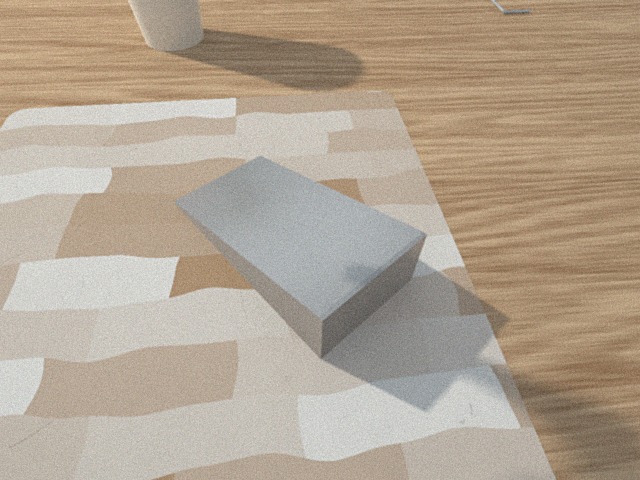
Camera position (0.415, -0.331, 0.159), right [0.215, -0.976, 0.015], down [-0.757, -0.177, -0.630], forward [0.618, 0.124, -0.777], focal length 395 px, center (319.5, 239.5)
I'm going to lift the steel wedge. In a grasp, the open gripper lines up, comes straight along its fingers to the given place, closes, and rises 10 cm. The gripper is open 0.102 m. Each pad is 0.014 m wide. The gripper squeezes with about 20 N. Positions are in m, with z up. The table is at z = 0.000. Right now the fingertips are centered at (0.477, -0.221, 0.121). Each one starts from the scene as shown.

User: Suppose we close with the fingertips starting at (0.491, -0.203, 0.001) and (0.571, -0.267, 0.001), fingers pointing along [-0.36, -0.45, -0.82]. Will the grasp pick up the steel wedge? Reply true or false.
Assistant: false

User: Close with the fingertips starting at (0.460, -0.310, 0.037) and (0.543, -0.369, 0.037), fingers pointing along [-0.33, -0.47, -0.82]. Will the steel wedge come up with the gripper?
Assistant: No.

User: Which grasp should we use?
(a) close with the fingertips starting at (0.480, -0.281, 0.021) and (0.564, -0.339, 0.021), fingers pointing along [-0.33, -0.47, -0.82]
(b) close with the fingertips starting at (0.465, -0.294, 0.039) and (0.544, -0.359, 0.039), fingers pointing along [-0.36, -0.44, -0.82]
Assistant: (a)

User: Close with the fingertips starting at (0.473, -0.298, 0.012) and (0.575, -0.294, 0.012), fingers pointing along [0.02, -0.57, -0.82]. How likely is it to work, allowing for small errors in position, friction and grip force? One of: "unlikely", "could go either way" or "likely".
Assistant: unlikely

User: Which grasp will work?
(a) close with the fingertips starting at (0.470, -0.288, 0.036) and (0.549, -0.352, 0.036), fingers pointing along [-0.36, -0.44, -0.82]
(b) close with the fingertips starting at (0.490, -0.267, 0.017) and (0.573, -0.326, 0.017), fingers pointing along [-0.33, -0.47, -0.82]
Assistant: (b)

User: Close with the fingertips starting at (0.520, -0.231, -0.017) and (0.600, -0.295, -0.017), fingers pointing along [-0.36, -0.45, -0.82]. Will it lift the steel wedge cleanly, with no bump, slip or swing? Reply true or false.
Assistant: false
